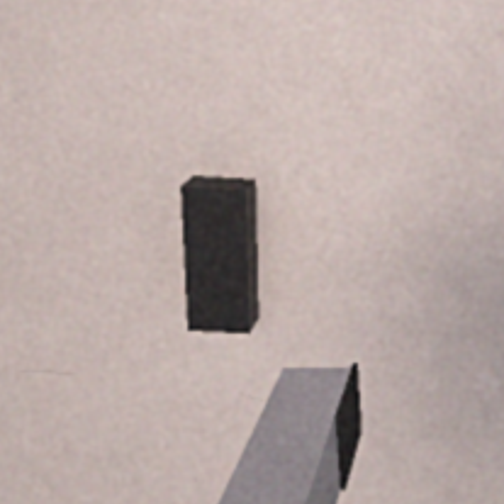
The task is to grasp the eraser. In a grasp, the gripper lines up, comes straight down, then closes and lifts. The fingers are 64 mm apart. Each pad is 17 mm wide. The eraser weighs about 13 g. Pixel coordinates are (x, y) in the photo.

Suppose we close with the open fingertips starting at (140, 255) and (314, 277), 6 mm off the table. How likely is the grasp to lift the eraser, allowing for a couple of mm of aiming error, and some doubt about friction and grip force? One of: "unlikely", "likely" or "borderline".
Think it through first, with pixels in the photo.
Way in: clear.
The fingers overlap it by 6 mm from their tips.
Width at the pads: 23 mm
Once gripped, the pads press on it head-on.
Weight: about 13 g
Center of mass: (221, 255), 4 mm horizontally from the middle of where it's gripped
The pads can hold that.
Answer: likely
